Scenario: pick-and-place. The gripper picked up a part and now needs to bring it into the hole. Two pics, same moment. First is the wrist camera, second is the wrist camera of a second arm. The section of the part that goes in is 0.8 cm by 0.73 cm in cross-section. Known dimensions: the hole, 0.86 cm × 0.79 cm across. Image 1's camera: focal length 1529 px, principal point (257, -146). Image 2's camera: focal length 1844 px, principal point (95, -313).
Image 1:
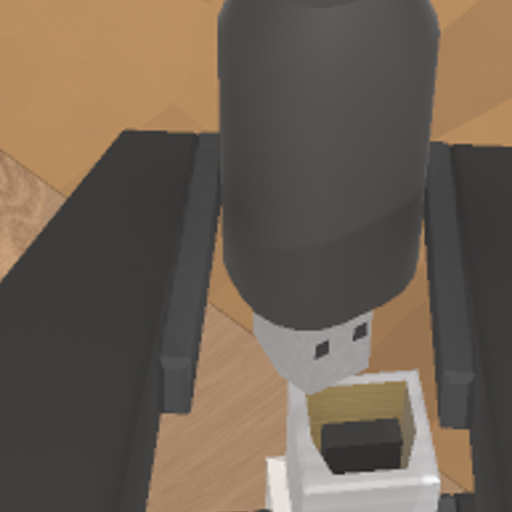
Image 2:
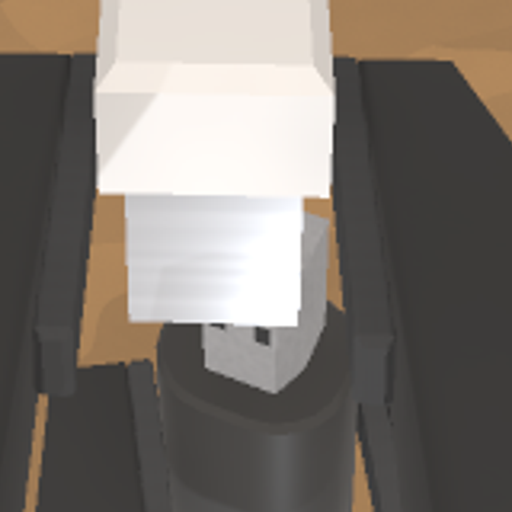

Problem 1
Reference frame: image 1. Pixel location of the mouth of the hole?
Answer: (362, 426)

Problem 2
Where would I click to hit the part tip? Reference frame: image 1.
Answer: (316, 349)

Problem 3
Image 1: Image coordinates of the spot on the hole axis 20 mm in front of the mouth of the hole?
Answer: (376, 271)

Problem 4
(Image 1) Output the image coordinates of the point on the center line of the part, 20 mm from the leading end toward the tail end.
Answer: (322, 187)

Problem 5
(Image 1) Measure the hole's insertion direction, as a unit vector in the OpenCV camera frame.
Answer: [-0.01, 0.80, 0.60]

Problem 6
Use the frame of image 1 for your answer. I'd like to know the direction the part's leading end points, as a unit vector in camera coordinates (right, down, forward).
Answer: [0.00, 0.80, 0.60]

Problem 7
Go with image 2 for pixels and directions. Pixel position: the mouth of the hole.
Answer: (213, 264)

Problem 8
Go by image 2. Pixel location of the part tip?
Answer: (258, 236)

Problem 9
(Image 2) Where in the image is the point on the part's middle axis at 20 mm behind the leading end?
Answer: (257, 411)

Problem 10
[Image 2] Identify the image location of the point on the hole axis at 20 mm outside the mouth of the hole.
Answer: (212, 445)

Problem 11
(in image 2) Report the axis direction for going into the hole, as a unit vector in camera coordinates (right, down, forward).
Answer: [-0.03, -0.84, -0.54]

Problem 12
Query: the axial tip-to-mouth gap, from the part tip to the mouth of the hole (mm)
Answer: 3.3 mm

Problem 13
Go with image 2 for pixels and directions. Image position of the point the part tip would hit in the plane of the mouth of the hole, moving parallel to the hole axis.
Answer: (259, 204)

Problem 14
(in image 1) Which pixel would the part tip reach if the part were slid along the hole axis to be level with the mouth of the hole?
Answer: (315, 373)

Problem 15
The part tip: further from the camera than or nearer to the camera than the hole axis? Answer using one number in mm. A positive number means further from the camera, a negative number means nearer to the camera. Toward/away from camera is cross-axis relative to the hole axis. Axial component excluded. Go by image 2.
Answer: 5.4

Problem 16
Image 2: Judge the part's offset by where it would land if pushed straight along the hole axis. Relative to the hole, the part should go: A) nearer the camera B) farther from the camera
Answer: A

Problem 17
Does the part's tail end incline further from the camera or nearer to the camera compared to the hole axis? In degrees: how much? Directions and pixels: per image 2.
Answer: 0 deg

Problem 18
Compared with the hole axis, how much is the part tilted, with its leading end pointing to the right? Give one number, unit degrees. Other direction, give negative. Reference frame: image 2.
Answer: -1

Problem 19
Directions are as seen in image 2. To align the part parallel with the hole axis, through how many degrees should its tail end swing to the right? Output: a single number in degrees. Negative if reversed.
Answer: -1

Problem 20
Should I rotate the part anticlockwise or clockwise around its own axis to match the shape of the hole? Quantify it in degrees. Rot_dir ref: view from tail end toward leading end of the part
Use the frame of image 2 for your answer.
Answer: Clockwise, 23 deg

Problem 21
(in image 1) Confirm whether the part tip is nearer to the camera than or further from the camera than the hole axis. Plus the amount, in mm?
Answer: Further, 4.6 mm

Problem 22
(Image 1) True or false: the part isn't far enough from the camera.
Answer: False
